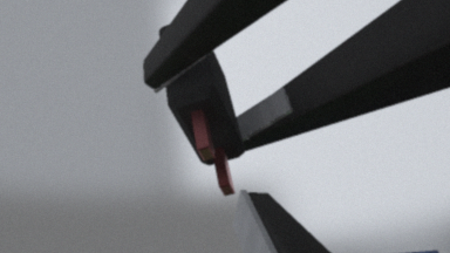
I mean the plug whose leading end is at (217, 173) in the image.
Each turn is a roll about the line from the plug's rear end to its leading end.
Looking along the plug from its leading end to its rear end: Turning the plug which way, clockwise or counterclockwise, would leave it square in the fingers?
counterclockwise
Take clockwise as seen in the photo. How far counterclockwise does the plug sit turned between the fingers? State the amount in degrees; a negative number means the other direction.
-22
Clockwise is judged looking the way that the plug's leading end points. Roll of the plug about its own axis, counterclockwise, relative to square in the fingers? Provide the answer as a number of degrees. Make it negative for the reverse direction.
22
